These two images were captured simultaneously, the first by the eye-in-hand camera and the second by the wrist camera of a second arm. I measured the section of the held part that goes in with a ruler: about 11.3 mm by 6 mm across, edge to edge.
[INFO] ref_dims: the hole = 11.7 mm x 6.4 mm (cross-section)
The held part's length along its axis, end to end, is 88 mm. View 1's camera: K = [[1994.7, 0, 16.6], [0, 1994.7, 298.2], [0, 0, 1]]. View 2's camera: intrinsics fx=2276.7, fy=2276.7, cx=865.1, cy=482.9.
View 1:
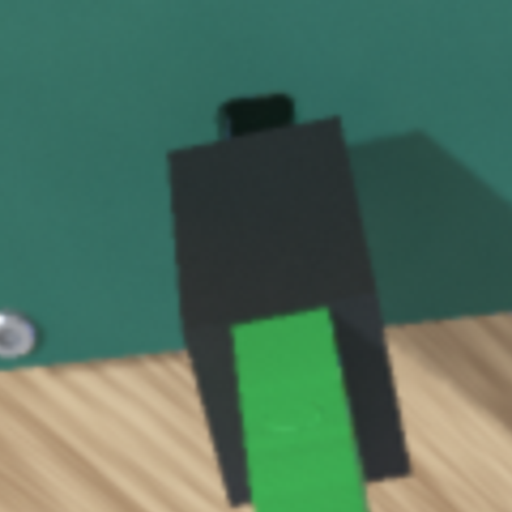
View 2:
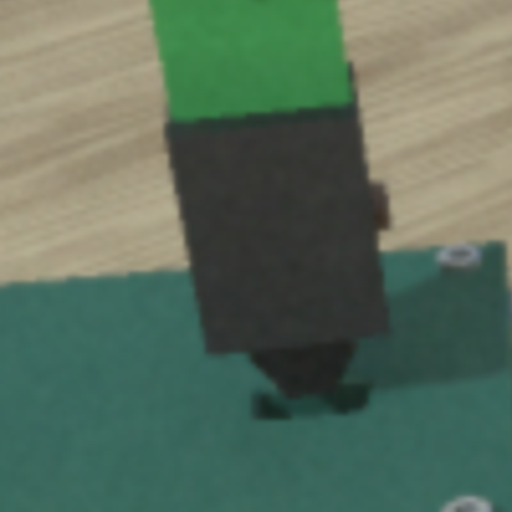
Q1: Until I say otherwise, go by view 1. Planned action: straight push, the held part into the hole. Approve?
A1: Not yet. Twist the held part 4.3° clockwise, as seen from its tail end. Then push it straight in.
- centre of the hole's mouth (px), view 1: (264, 155)
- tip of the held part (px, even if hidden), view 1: (263, 161)
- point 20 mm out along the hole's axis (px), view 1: (277, 288)
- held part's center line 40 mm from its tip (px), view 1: (308, 459)
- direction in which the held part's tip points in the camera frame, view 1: [0.02, -0.61, 0.80]
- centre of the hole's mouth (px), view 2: (312, 397)
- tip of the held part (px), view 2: (310, 390)
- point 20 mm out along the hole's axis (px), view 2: (283, 233)
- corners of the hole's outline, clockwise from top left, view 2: (259, 387), (367, 377), (366, 408), (255, 418)
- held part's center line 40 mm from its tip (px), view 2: (252, 39)
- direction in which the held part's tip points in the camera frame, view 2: [0.01, 0.84, 0.54]
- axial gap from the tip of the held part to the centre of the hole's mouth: 1.0 mm
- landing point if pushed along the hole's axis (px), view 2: (312, 398)
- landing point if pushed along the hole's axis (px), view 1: (263, 155)
